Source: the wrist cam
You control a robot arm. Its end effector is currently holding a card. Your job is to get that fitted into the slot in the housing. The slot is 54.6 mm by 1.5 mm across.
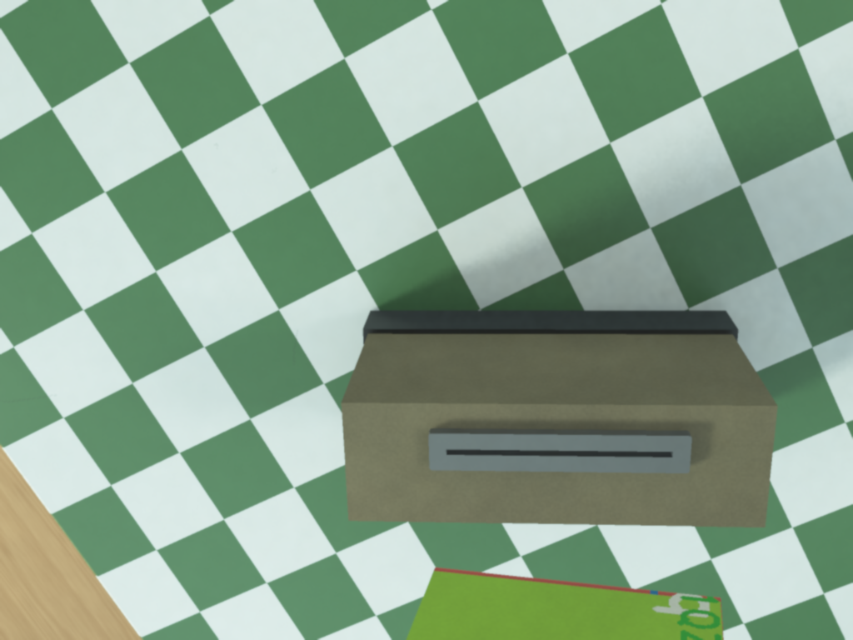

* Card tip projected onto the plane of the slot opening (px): [558, 452]

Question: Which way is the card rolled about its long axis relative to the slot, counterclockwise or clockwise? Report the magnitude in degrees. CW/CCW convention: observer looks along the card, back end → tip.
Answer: Counterclockwise, 1°
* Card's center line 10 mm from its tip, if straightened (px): [576, 616]
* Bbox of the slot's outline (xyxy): [449, 449, 669, 457]
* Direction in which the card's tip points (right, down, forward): [0.23, -0.33, 0.92]
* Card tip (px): [573, 583]
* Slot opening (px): [558, 453]
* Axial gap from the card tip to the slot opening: 53 mm
